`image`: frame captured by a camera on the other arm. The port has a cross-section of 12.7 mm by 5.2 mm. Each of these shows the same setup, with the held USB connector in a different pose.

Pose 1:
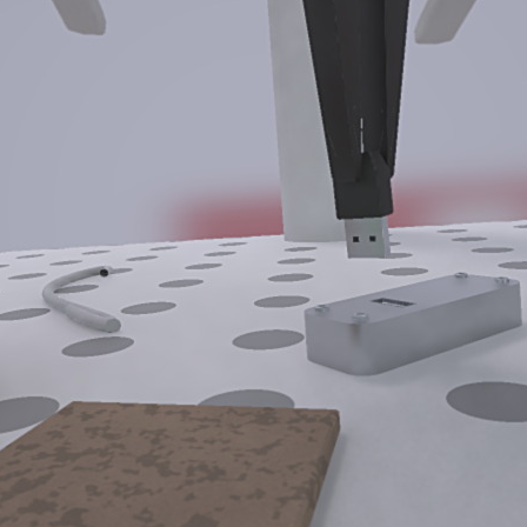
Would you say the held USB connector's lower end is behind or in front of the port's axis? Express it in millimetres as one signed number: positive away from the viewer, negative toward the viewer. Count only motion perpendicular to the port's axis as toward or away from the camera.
6
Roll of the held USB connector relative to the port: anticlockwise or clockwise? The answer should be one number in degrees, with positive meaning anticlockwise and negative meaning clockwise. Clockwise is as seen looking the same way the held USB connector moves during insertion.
22
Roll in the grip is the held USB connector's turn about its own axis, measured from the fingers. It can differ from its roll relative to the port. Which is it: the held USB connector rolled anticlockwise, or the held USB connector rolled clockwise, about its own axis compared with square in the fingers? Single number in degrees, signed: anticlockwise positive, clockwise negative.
15
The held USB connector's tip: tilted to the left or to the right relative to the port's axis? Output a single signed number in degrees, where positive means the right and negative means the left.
2
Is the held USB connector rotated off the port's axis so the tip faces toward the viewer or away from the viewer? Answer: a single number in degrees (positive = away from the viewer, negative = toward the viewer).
1
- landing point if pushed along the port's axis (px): [371, 299]

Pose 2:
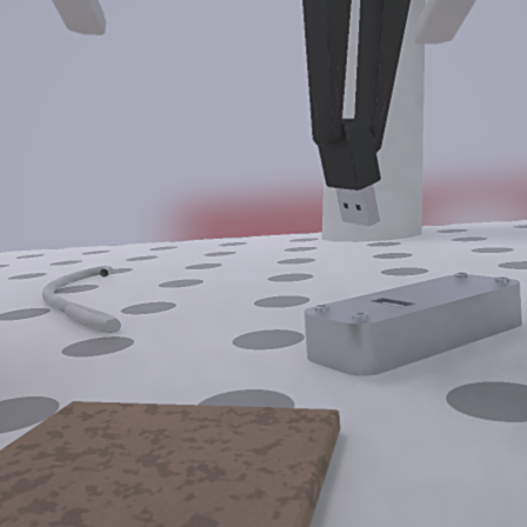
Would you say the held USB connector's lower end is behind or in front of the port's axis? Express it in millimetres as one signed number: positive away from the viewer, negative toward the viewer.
8
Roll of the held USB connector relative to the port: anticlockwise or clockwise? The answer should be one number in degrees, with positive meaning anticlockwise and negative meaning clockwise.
-1
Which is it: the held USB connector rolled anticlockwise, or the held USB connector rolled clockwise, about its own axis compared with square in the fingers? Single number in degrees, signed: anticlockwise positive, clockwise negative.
3
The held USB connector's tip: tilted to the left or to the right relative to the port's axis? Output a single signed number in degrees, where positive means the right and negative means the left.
7
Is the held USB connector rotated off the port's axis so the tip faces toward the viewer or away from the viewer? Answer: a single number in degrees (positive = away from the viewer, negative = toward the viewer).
15
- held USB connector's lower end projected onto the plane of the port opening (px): [365, 297]

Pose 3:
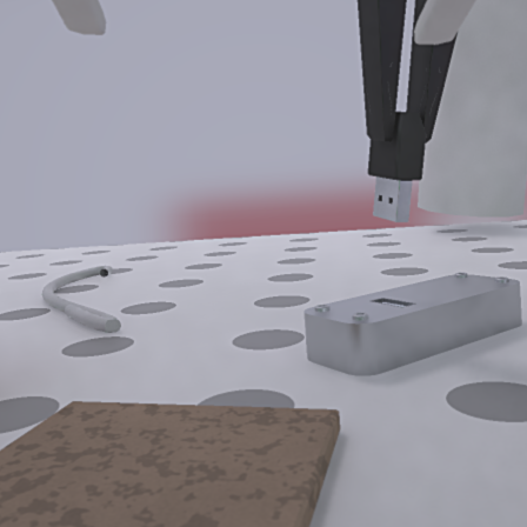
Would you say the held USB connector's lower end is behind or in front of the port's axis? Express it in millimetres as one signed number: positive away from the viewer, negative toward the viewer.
5
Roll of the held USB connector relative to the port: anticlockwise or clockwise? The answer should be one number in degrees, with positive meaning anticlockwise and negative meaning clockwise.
-12
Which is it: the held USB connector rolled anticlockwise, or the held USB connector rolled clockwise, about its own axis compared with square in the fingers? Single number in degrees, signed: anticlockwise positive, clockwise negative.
0
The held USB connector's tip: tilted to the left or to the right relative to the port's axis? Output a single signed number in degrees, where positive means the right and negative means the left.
-8
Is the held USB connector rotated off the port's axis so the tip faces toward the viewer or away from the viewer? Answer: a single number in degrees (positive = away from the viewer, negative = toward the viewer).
3
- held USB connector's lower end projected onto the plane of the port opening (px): [395, 298]

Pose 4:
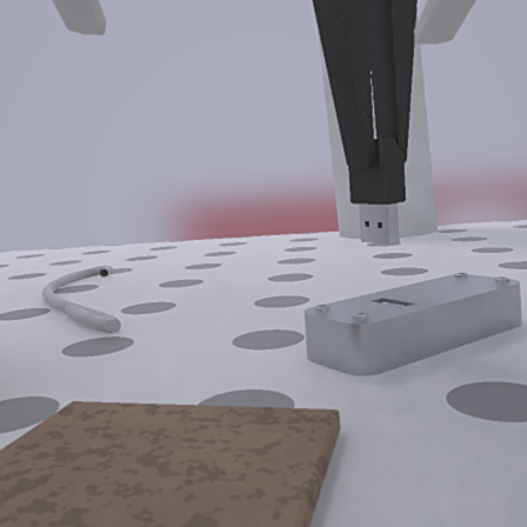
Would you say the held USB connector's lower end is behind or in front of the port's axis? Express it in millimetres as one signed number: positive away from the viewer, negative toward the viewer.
9
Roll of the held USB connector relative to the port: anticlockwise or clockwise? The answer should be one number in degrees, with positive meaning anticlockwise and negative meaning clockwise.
0
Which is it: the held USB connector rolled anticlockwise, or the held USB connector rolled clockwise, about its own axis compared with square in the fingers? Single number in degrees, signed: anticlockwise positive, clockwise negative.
0
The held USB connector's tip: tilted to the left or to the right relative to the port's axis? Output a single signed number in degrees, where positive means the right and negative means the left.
-1
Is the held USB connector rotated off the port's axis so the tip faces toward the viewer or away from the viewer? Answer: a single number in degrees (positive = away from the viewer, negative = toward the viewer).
2
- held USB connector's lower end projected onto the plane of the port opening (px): [383, 296]
